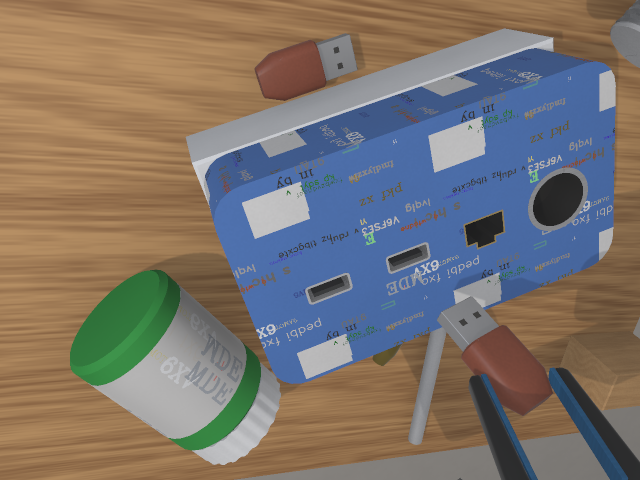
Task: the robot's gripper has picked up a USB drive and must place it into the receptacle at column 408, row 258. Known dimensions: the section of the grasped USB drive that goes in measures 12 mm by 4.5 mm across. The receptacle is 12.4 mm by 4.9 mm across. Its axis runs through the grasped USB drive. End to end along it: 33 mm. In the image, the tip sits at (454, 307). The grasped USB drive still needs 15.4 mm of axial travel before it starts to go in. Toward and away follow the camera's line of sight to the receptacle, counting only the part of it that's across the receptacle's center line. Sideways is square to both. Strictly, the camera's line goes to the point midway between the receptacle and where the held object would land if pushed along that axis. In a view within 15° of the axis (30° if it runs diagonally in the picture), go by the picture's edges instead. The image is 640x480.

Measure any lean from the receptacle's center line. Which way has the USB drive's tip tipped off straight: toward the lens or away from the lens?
Toward the lens, by 29.7°.
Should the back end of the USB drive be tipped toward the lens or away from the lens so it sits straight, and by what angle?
Toward the lens, 29.7°
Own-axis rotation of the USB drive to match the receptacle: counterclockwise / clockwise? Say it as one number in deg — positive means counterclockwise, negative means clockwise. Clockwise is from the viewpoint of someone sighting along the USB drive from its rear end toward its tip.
12.9
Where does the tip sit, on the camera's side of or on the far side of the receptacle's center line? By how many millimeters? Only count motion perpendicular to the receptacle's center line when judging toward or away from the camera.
12.2 mm to the far side
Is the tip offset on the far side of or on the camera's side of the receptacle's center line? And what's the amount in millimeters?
12.2 mm to the far side
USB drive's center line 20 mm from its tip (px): (502, 363)
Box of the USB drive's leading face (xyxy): [436, 295, 472, 320]
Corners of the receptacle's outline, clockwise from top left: (387, 258), (426, 243), (428, 257), (390, 272)
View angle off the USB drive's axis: 74.1°
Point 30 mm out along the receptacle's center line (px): (457, 313)
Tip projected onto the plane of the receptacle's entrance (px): (430, 280)
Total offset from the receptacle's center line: 12.2 mm
